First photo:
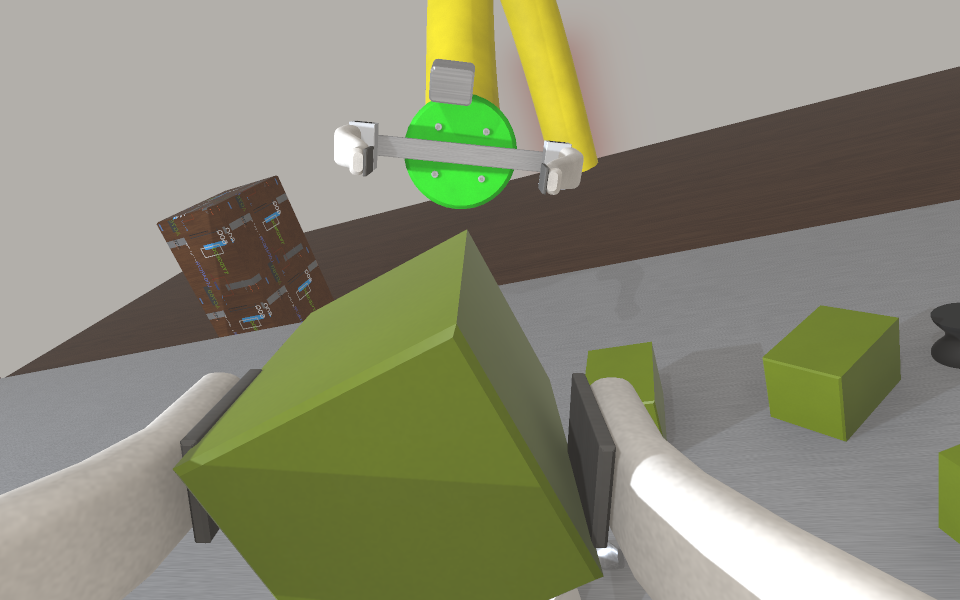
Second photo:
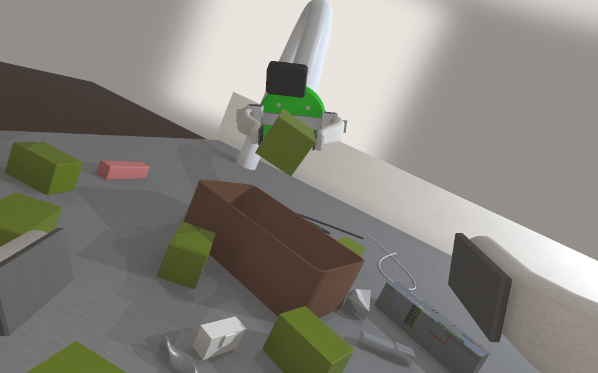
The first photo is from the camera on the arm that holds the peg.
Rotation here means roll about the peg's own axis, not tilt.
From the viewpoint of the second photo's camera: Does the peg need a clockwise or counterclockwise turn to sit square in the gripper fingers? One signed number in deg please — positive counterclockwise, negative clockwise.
29
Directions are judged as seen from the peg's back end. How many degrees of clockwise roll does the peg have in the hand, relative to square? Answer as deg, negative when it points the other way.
-29
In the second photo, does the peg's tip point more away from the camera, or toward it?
Toward
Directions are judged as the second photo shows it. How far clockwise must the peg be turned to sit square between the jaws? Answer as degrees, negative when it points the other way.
-29
